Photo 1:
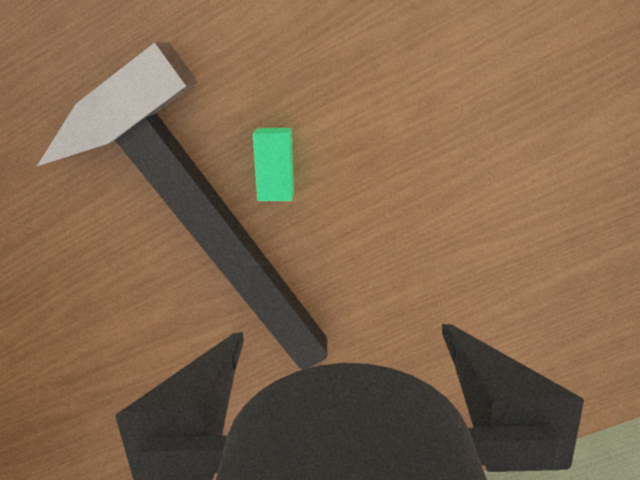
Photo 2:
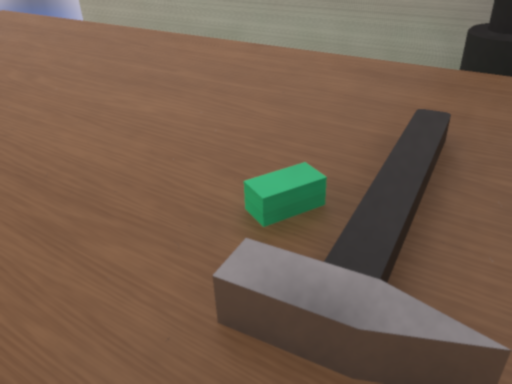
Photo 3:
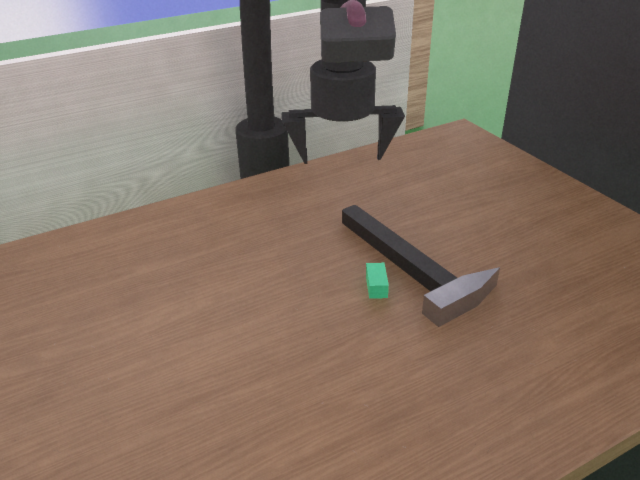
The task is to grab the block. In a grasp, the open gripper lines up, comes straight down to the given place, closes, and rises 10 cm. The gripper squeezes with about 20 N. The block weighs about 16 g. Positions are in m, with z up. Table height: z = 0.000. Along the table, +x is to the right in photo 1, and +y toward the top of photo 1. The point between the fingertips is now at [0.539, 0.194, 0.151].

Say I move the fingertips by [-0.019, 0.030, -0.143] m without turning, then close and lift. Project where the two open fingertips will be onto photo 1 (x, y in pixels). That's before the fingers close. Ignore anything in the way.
[247, 168] and [366, 162]

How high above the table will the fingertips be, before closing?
0.008 m

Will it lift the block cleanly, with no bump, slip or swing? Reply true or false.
true
